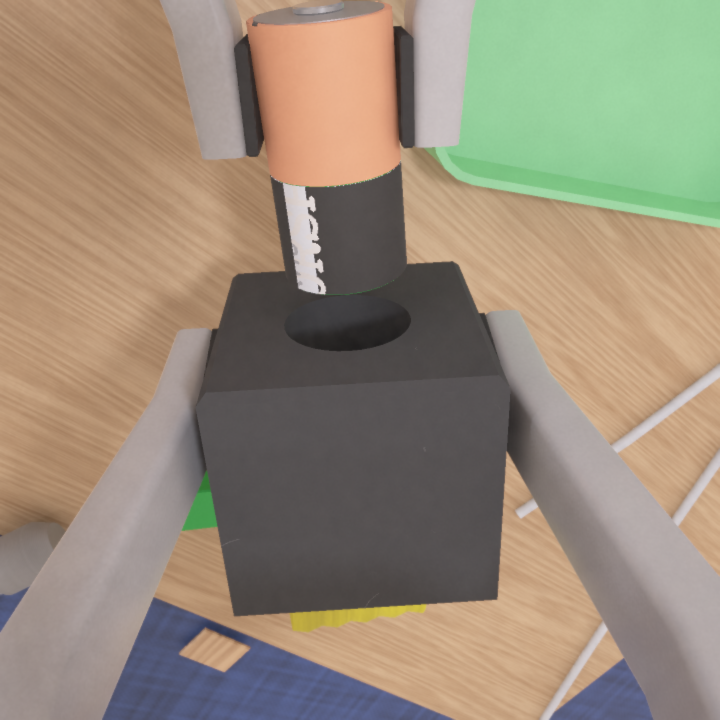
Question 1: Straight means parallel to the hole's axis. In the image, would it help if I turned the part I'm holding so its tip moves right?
No

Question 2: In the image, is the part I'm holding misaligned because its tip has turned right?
Yes

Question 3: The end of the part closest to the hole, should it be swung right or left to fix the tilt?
It should be swung left.

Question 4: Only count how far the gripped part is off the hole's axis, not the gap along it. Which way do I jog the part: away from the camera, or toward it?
toward

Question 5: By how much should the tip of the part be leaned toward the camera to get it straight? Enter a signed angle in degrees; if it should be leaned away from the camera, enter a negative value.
3°

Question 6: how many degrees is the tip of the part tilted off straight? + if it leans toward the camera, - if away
-3°

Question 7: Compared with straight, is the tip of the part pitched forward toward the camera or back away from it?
The tip is pitched back away from the camera.
